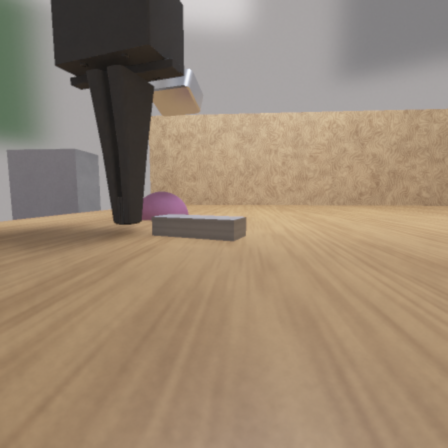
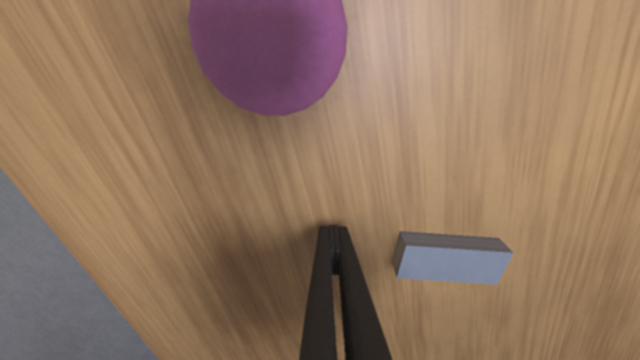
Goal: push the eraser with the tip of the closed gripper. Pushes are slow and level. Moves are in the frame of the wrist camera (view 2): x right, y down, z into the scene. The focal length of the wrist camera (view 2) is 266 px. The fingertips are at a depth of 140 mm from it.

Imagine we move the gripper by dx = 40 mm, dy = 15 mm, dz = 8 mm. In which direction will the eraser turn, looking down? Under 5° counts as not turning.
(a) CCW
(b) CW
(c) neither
a

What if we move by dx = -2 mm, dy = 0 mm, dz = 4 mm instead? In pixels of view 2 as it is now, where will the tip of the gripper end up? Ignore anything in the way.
(329, 234)
